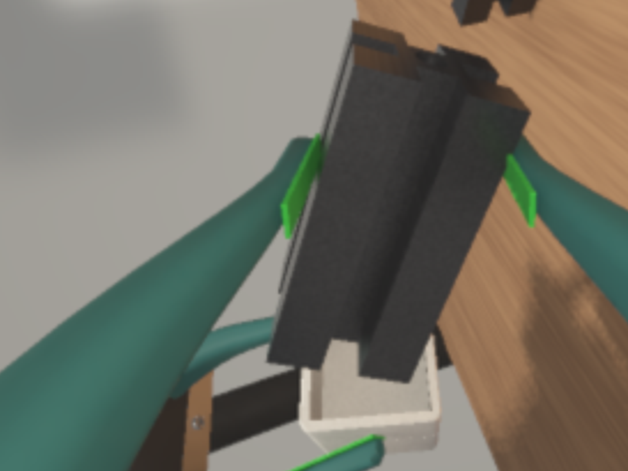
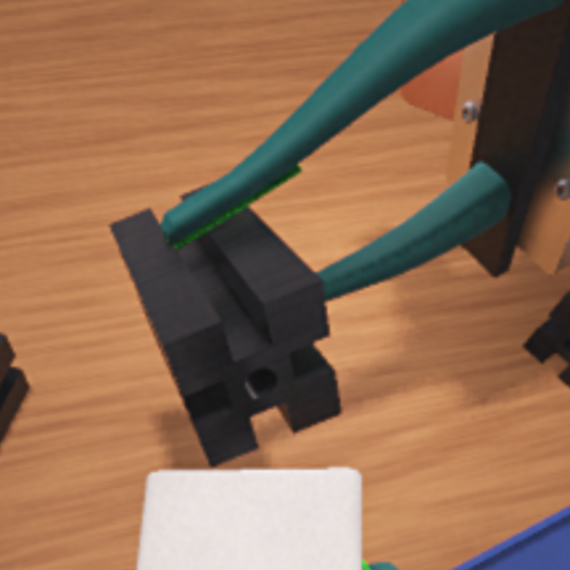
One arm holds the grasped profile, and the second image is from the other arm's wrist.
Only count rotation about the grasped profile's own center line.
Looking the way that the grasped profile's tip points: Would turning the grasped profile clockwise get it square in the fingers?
yes
